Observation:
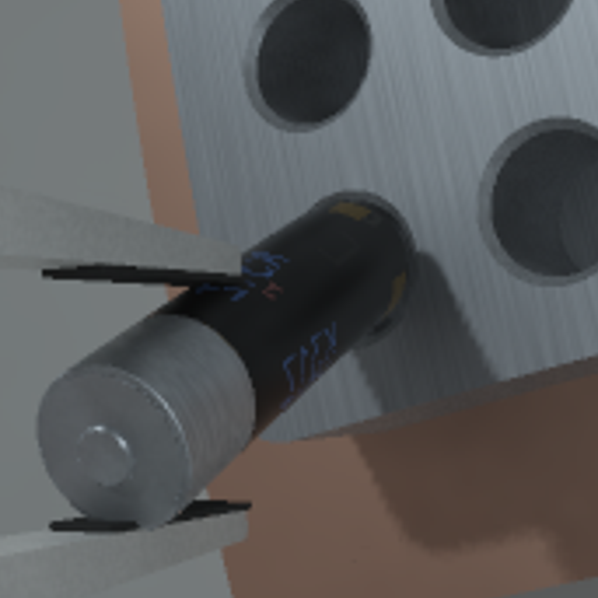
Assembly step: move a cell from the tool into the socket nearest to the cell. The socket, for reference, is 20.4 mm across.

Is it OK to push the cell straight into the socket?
No. Tilt the cell's tail end 19° toward the top of the picture and 11° away from the viewer, pivoting on its tip. Move the cell 1 mm toward the bottom of the picture and 4 mm away from the viewer. Then guide it straight in.
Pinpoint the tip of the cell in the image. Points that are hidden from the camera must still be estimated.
(348, 262)
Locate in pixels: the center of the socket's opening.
(348, 270)
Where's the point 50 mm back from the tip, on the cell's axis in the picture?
(179, 395)
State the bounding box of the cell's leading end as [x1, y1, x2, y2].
[289, 199, 409, 324]
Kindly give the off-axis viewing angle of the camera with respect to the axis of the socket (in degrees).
32°
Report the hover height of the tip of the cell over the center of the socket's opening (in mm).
6 mm
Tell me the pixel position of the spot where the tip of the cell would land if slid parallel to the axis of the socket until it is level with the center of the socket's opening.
(371, 265)
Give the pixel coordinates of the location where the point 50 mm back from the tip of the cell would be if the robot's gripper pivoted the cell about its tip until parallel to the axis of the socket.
(111, 236)
